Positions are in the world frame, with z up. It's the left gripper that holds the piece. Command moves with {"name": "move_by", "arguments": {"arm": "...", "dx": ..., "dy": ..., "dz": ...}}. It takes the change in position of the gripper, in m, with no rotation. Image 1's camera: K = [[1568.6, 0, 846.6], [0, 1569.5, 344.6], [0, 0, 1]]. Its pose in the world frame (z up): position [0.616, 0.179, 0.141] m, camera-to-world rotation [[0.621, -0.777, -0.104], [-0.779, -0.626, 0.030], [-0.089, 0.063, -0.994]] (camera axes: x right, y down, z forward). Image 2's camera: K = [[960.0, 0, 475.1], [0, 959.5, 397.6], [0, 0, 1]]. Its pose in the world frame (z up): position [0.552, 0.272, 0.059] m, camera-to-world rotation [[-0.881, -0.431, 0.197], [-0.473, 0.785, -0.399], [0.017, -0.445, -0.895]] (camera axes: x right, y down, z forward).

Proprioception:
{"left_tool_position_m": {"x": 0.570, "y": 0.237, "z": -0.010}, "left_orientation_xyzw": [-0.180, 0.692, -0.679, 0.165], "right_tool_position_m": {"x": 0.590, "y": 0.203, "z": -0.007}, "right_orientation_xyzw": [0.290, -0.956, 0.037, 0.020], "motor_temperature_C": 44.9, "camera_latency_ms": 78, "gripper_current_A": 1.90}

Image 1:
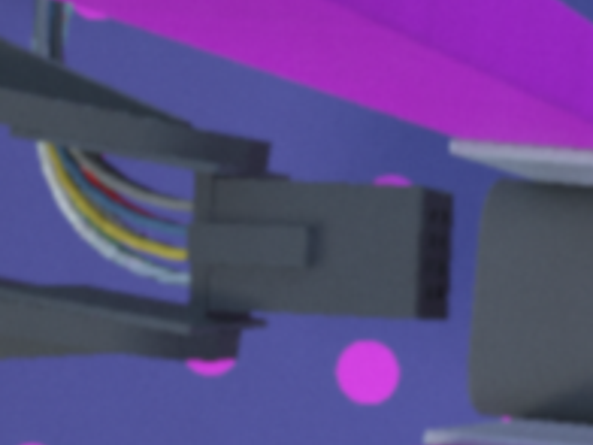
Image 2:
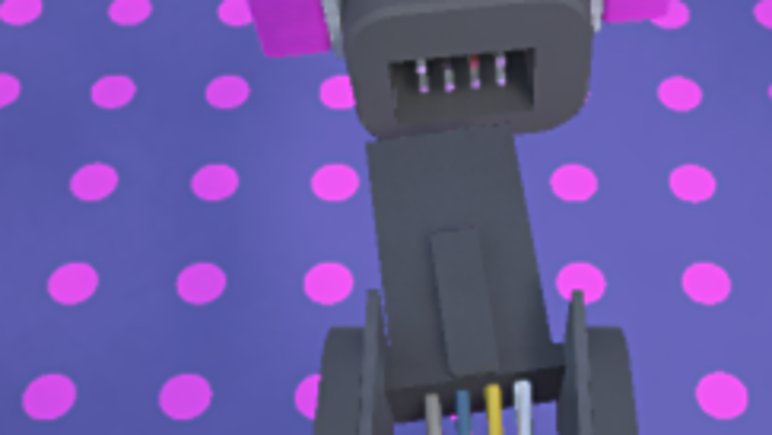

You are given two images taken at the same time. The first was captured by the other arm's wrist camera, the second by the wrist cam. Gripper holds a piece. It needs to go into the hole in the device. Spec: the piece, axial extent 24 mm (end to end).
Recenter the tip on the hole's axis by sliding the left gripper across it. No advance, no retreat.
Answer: {"name": "move_by", "arguments": {"arm": "left", "dx": -0.002, "dy": -0.002, "dz": 0.001}}

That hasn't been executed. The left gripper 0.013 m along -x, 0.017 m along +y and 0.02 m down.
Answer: {"name": "move_by", "arguments": {"arm": "left", "dx": -0.013, "dy": 0.017, "dz": -0.020}}
